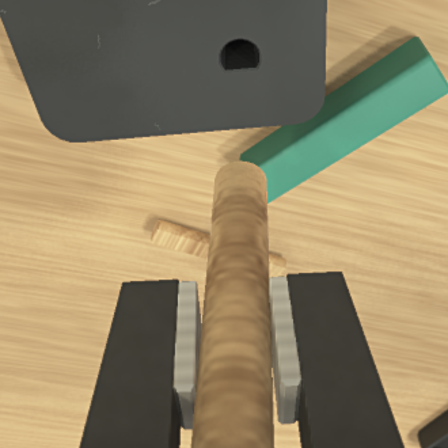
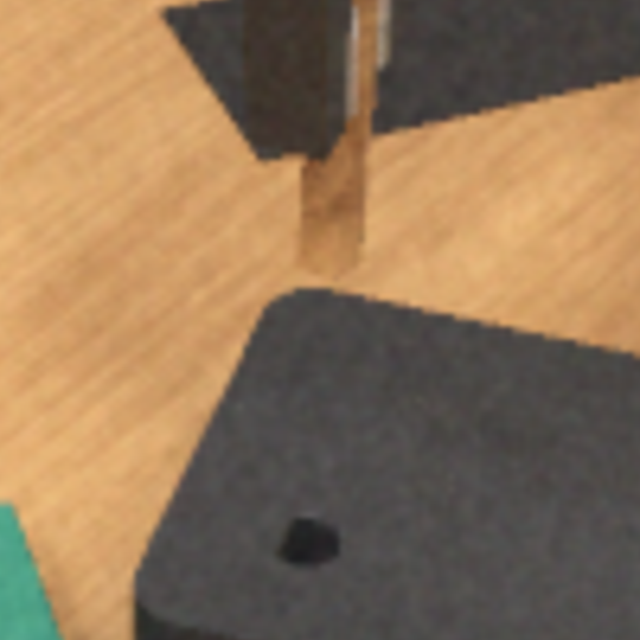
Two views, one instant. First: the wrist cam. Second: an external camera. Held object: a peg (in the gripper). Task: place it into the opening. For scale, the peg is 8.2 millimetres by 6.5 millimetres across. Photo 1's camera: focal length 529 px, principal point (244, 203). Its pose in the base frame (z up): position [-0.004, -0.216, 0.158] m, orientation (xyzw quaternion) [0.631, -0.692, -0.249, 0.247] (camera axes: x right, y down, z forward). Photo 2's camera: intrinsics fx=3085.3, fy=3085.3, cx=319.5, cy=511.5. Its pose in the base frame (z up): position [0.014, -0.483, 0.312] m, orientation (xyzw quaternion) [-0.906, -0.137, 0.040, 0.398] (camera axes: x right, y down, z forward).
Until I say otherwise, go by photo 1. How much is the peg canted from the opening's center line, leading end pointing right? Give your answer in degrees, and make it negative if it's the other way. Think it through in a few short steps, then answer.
Leading end at (240, 180)
30 mm back along its center line: (235, 341)
If it were straight, that would be at (246, 341)
The difference has a component of 10.8 px left
At about 8.63 px/mm, that's 10.8 / 8.63 = 1.3 mm
Its tail end leans asin(1.3 / 30) = 2° that way, so its leading end points right
Final answer: 2
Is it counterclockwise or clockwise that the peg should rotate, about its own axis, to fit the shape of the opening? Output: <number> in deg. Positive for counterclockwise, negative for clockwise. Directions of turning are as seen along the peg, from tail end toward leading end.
4
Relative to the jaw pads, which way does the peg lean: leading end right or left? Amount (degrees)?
Right, 4°
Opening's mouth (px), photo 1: (240, 58)
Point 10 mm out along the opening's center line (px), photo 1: (241, 80)
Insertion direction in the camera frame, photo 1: [-0.03, -0.66, 0.75]
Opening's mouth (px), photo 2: (305, 539)
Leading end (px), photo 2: (326, 258)
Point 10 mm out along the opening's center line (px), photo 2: (308, 480)
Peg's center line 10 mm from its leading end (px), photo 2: (330, 186)
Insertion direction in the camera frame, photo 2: [-0.04, 0.73, 0.68]
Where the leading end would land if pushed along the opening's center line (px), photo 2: (312, 537)
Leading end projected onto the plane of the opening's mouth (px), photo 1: (236, 56)
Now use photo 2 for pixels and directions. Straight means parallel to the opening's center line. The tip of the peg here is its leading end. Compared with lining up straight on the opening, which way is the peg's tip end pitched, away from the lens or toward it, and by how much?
Toward the lens, 2°
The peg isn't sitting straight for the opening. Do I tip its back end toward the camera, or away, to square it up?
Toward
